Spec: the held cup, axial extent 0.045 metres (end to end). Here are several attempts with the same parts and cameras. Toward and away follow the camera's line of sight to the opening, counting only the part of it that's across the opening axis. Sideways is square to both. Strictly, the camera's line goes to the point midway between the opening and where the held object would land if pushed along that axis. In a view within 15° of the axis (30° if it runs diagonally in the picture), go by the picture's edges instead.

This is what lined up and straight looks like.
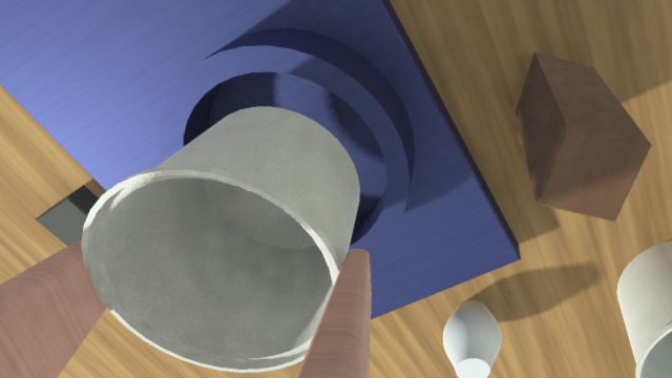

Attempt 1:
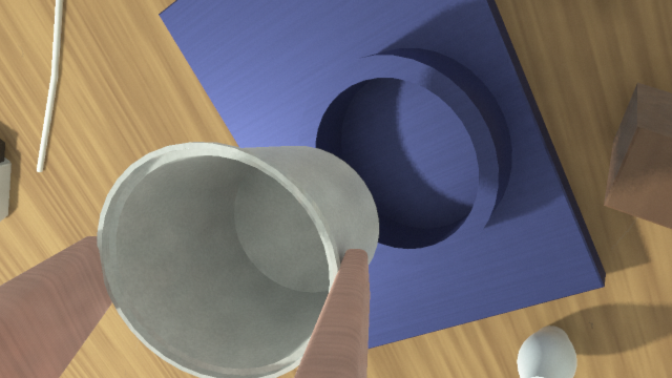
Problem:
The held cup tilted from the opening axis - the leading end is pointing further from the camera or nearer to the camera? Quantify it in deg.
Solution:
Further, 15°

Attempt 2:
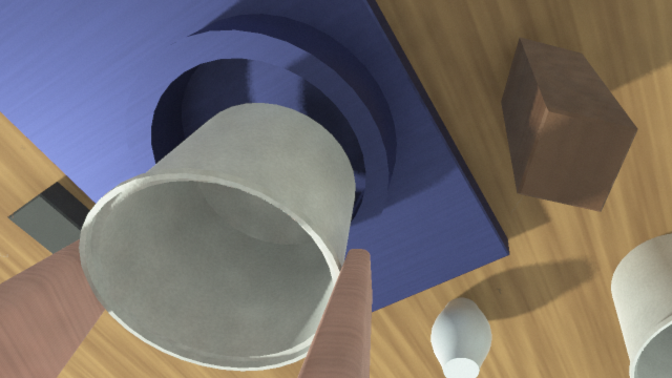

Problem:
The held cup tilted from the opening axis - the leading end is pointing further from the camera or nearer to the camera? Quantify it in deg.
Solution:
0°

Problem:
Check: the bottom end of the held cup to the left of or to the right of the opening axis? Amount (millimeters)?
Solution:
Right, 4.9 mm

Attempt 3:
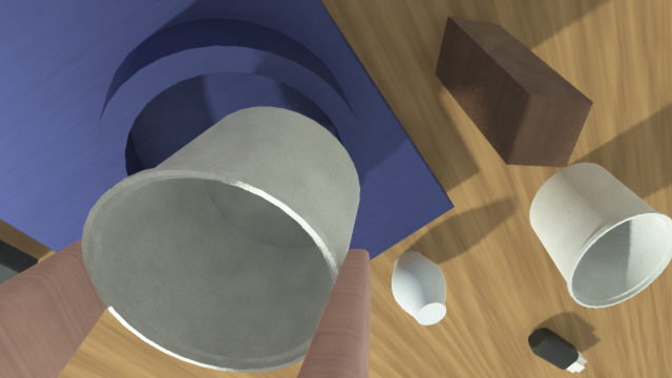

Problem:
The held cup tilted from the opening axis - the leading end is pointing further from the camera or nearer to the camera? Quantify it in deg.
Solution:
Further, 6°

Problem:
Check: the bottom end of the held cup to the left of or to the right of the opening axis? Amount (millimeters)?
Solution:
Right, 8.8 mm

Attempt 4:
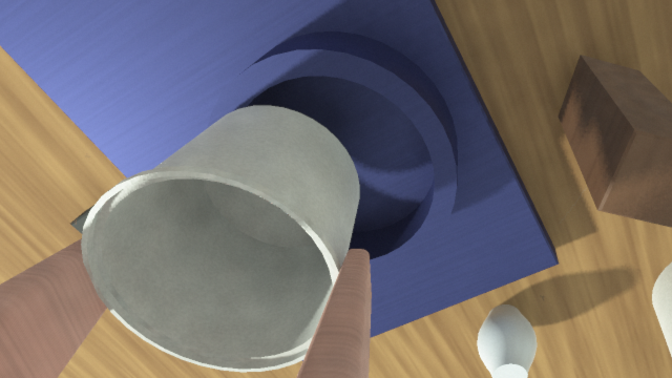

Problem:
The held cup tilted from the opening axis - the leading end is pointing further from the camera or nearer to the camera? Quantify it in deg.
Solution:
0°

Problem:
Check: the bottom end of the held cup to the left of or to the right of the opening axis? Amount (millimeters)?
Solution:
Left, 11.5 mm

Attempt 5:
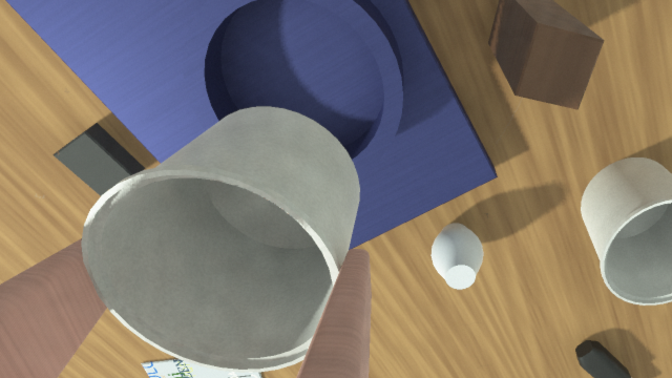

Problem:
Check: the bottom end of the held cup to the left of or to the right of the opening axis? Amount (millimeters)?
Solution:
Right, 6.9 mm

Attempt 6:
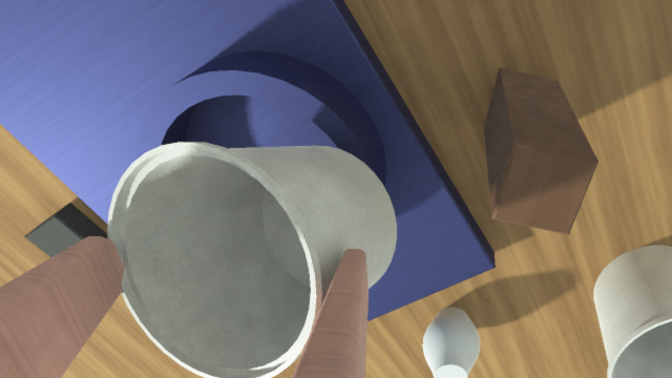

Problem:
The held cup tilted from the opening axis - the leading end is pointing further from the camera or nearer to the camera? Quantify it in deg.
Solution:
Further, 5°

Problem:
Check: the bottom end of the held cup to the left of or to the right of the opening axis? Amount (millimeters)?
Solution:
Right, 19.9 mm

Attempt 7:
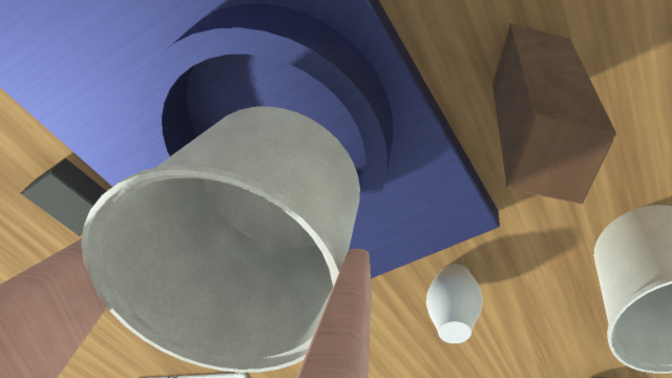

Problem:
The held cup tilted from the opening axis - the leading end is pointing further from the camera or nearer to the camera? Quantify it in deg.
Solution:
Further, 5°

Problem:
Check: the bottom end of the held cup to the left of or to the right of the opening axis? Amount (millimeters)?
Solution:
Right, 6.7 mm
